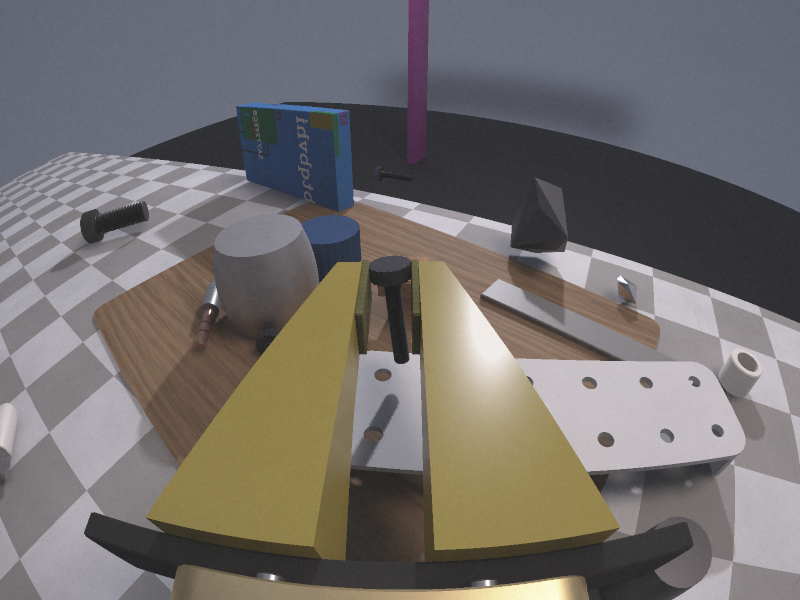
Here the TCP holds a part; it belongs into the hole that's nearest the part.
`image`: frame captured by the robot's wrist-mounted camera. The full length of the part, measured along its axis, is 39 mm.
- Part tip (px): (401, 359)
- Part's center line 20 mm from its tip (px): (395, 313)
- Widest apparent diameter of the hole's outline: 18 px
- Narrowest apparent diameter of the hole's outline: 13 px
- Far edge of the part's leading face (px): (401, 355)
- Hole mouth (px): (382, 374)
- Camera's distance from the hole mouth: 15.8 cm

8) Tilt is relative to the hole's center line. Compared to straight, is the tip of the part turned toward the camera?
Yes
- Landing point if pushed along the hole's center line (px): (401, 374)

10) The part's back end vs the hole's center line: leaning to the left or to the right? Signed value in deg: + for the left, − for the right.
+6.0

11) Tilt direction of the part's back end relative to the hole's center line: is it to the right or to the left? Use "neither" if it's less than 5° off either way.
Left
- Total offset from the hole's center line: 7.4 mm
